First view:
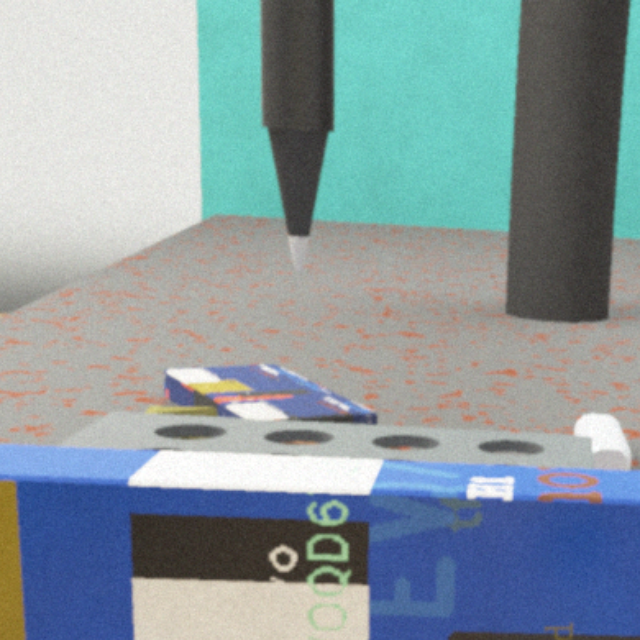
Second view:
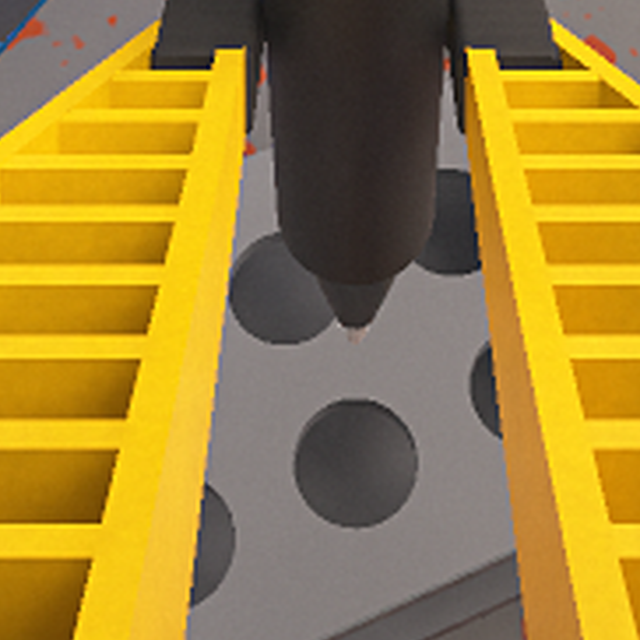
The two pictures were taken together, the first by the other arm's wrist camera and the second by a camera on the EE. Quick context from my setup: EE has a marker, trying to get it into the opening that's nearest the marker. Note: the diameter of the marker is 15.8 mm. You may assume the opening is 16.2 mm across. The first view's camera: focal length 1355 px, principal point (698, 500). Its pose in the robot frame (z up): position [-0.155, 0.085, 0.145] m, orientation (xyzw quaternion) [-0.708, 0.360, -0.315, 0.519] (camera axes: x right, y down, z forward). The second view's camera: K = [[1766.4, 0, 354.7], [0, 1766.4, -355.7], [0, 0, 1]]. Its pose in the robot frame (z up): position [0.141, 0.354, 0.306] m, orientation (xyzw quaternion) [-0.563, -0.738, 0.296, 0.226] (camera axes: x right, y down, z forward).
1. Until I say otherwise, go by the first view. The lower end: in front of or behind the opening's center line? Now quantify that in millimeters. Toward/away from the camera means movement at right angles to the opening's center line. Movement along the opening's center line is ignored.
0.1 mm behind
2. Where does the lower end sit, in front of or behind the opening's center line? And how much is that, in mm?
0.1 mm behind
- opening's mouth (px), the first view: (299, 437)
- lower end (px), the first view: (298, 270)
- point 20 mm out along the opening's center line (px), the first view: (298, 354)
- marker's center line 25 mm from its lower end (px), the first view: (298, 159)
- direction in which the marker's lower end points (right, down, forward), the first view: [-0.07, 0.96, 0.26]
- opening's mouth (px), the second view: (355, 461)
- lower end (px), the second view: (355, 337)
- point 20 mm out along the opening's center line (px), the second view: (355, 403)
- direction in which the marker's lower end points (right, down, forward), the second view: [0.00, 0.69, 0.72]
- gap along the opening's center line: 39.7 mm
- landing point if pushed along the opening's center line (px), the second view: (355, 462)
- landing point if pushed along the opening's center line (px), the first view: (299, 437)
